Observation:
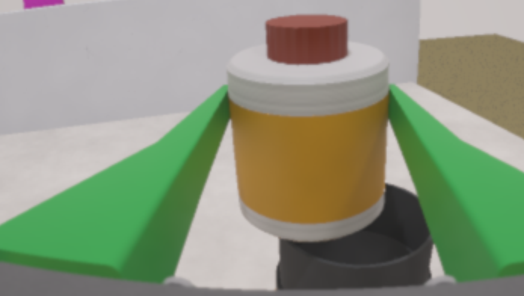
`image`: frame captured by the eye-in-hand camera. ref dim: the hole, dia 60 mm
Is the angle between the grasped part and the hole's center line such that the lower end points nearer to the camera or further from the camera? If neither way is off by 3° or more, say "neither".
neither
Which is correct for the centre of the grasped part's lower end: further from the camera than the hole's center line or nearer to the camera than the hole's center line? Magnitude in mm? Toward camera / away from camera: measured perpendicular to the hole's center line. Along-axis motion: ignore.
2 mm nearer
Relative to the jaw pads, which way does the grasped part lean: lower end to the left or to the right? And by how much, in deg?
1° right
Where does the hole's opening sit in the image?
(357, 217)
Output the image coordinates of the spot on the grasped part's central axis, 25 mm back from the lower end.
(310, 143)
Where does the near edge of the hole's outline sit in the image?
(359, 264)
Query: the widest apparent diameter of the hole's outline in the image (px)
150
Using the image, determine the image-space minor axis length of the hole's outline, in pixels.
84
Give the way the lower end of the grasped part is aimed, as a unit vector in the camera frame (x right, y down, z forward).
[0.03, 0.95, 0.30]
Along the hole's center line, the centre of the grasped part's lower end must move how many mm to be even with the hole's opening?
8 mm
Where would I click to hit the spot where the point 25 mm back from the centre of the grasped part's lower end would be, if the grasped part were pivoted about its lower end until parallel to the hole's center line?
(311, 144)
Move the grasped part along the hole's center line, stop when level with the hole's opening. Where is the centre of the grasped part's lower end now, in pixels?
(311, 218)
